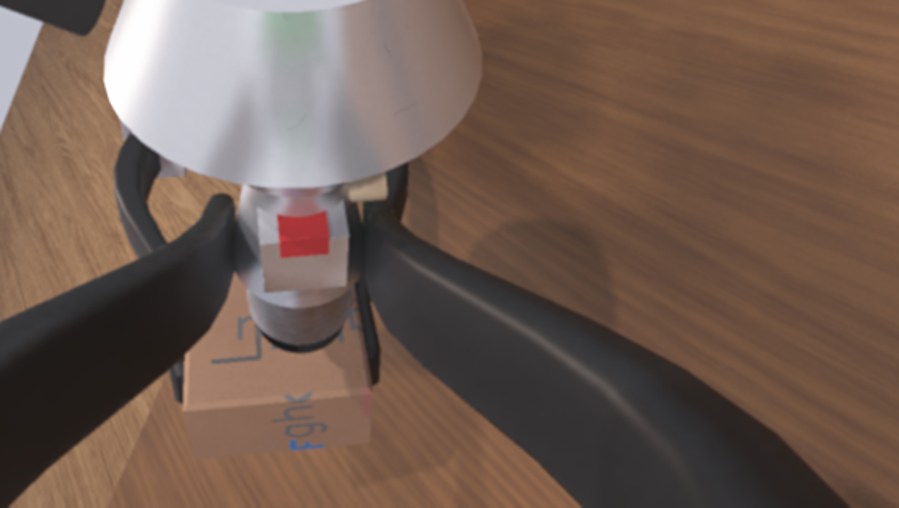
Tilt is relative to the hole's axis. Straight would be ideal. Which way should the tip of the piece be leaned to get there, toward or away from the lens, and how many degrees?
Toward the lens, 5°

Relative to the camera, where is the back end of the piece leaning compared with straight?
Toward the camera

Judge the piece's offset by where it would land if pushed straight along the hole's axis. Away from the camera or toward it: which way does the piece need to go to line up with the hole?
away

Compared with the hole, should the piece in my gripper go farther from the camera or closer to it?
It should go farther from the camera.
